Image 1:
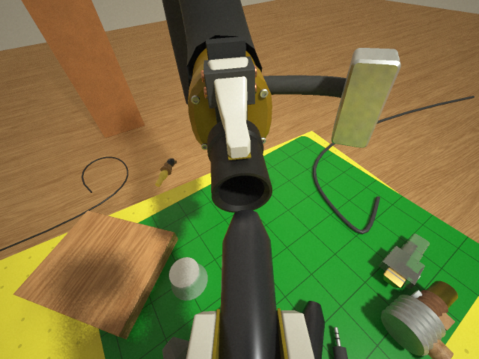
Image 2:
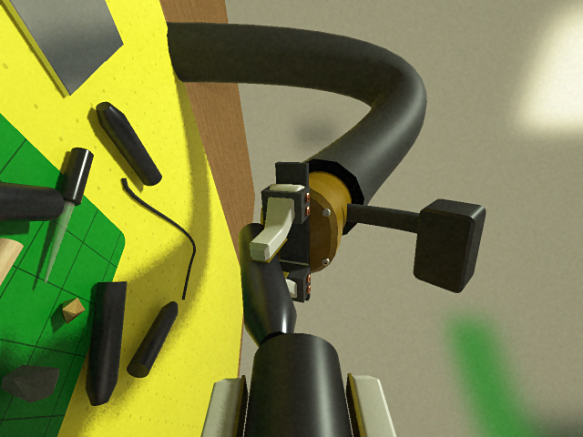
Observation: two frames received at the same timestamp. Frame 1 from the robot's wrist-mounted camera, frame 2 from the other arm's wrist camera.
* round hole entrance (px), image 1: (242, 194)
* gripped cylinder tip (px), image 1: (245, 214)
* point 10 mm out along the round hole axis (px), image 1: (244, 213)
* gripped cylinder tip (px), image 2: (276, 344)
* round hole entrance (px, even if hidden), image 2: (296, 362)
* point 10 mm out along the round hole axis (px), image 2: (295, 336)
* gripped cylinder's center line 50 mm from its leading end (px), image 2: (260, 268)
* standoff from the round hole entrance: 6.3 mm
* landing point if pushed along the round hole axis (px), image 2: (275, 361)
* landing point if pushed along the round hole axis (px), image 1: (244, 203)

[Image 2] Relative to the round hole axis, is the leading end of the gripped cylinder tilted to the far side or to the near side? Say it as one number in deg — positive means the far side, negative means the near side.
-7

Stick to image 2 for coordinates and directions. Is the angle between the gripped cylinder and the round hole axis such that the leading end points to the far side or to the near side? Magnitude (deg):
near side, 7°

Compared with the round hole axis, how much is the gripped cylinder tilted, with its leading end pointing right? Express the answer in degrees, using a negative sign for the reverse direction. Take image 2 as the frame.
12

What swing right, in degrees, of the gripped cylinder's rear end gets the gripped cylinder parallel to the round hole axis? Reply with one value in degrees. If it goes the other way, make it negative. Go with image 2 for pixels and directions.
12
